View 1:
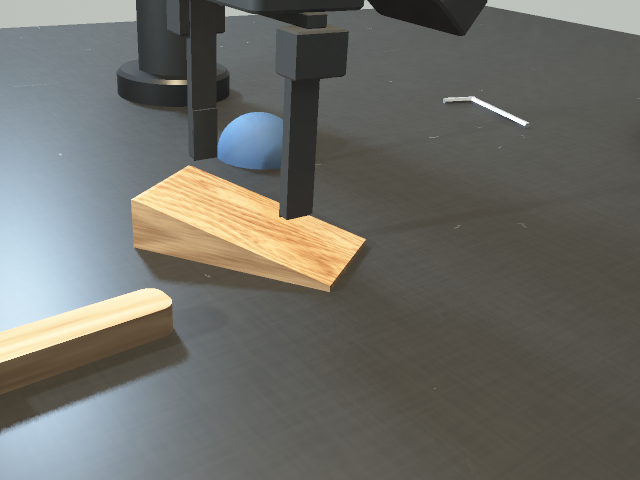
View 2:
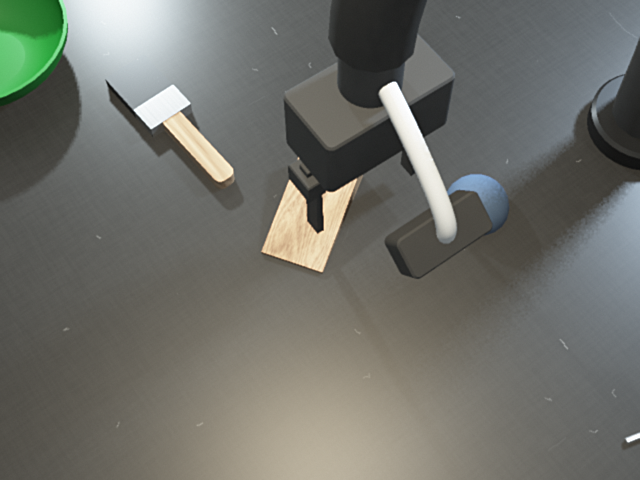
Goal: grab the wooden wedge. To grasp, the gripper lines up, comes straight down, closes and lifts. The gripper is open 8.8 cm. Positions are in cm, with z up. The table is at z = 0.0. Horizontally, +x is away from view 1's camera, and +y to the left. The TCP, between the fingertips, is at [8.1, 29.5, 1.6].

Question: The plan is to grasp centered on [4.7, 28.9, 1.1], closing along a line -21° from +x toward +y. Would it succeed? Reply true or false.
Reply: true
